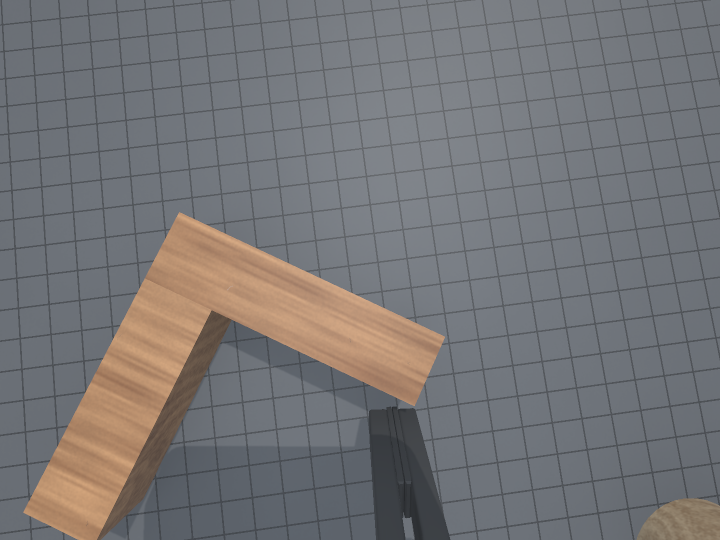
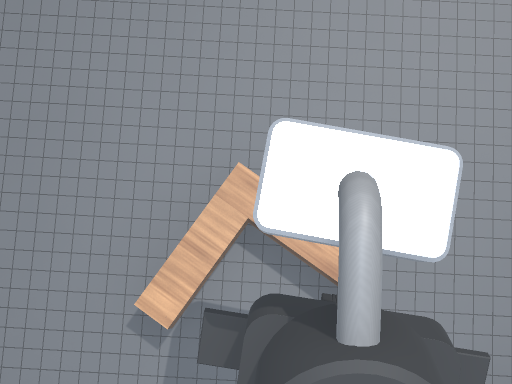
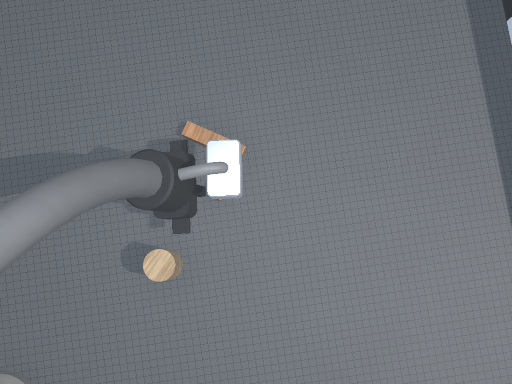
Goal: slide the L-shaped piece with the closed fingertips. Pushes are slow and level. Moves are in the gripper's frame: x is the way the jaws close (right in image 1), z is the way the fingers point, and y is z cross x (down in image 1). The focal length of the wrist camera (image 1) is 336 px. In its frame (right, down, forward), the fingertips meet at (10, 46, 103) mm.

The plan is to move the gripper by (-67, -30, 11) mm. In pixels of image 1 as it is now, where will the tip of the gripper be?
(170, 321)

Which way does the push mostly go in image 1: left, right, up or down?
left

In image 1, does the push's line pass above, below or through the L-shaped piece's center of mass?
Through it

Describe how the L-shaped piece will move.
It slides along with almost no turn.

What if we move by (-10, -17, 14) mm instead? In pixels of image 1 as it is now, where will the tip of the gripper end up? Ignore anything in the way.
(358, 350)

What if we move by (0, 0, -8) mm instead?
(394, 441)

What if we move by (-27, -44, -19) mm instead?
(275, 317)
